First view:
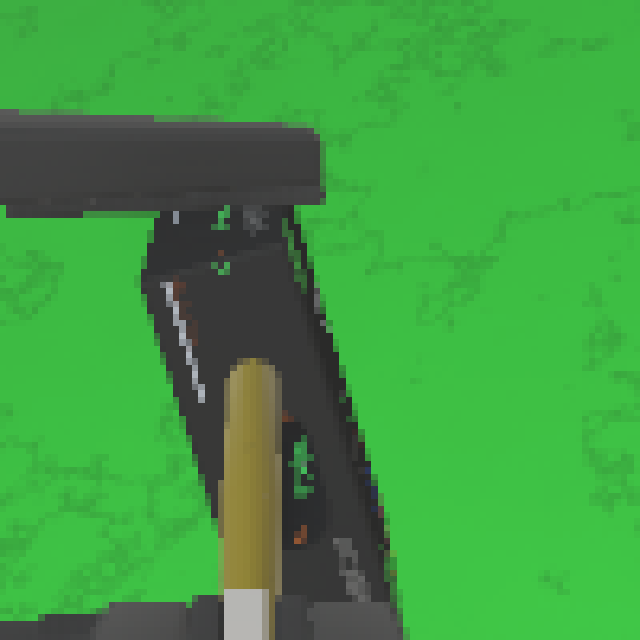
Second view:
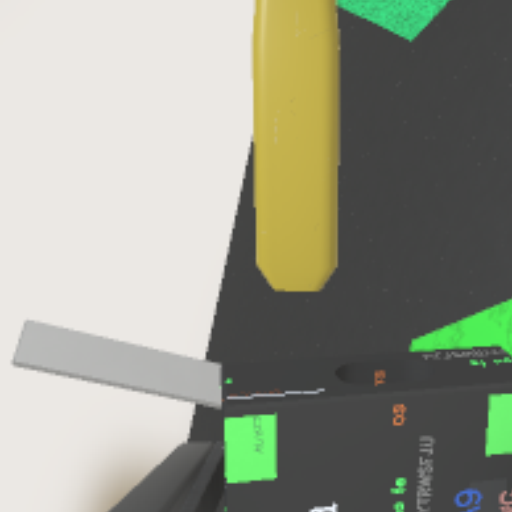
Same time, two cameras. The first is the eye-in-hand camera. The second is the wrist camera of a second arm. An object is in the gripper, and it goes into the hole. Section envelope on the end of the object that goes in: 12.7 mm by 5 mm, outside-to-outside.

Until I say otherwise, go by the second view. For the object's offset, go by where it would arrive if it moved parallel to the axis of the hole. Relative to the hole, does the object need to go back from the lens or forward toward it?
Back from the lens, 1.6 mm.

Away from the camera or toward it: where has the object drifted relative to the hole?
Toward it

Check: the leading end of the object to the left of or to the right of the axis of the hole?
Left

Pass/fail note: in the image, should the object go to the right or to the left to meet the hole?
To the right

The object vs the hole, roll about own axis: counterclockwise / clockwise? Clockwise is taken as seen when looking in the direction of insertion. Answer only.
Clockwise

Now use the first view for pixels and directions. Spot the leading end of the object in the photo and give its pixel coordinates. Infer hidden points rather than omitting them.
(253, 405)

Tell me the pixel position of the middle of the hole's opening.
(280, 482)

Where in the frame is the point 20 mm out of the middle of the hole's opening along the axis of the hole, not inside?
(281, 557)

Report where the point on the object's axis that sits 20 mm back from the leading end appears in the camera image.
(252, 479)

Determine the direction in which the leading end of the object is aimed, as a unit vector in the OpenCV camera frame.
[0.00, -0.20, 0.98]

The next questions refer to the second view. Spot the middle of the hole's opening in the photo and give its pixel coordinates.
(385, 371)

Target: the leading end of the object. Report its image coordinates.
(297, 288)

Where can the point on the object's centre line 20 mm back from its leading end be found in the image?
(296, 162)

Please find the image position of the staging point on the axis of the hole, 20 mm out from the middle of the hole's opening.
(389, 256)

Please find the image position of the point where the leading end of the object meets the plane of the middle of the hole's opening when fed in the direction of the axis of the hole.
(297, 374)

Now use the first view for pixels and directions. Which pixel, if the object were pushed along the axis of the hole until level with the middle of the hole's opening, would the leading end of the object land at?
(254, 360)
